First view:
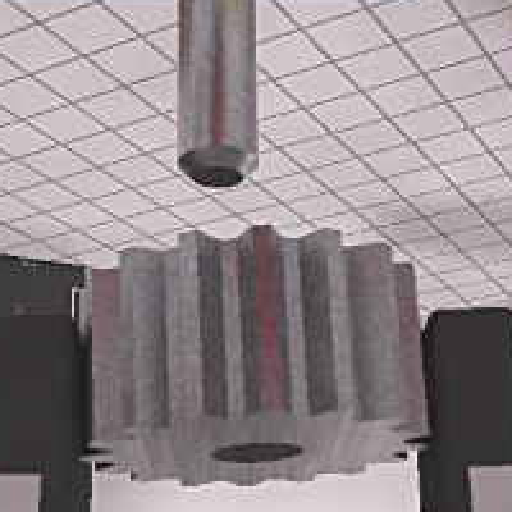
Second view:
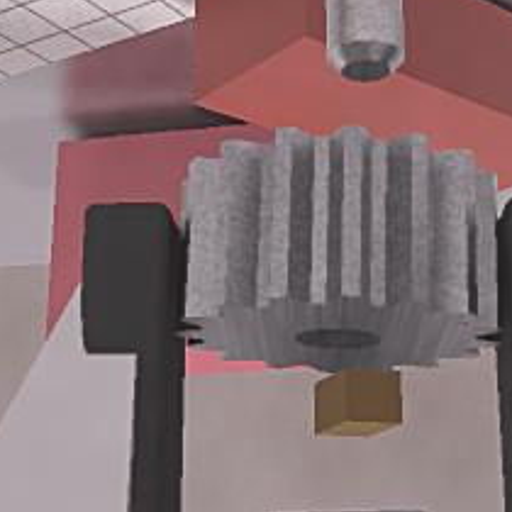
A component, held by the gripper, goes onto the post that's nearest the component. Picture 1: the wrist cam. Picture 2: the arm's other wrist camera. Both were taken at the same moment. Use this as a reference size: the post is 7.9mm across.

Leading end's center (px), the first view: (248, 291)
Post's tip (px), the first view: (218, 177)
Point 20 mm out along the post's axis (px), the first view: (219, 377)
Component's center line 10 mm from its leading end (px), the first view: (254, 396)
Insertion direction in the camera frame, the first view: [-0.02, -0.96, 0.29]
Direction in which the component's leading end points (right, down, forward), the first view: [-0.05, -0.96, 0.29]
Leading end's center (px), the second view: (340, 189)
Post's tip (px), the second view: (366, 71)
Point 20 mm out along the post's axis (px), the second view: (370, 259)
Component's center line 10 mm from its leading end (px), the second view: (338, 286)
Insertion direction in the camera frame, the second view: [-0.02, -0.95, 0.31]
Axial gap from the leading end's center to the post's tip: 12.2 mm
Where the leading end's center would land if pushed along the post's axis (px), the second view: (338, 77)
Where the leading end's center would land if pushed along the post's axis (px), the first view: (246, 171)
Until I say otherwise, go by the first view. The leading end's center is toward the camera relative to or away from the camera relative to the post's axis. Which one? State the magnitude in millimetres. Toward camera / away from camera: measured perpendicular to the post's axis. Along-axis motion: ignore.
Toward, 1.4 mm
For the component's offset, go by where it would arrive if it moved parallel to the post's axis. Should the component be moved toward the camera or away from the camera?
away from the camera
